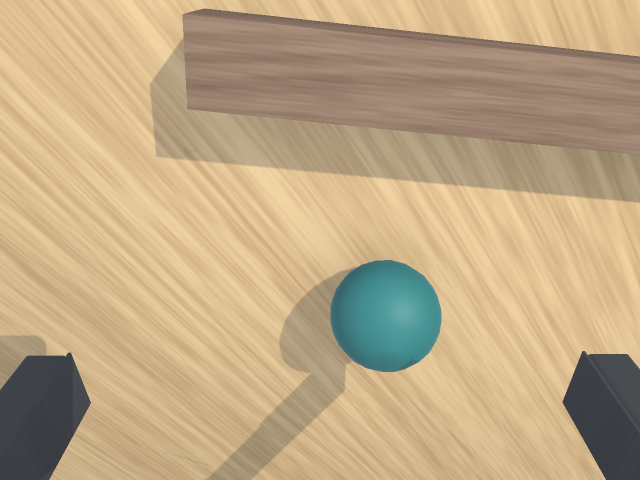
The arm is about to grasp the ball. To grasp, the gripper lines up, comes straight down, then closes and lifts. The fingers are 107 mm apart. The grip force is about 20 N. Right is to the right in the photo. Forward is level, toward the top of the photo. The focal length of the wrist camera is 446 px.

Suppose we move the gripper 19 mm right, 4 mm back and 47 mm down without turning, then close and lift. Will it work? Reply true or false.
false

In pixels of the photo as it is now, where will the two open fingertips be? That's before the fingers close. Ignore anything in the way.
(216, 272) and (558, 270)

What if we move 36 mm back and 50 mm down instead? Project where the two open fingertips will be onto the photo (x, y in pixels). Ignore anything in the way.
(174, 341) and (474, 340)

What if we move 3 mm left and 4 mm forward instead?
(63, 365) and (563, 363)
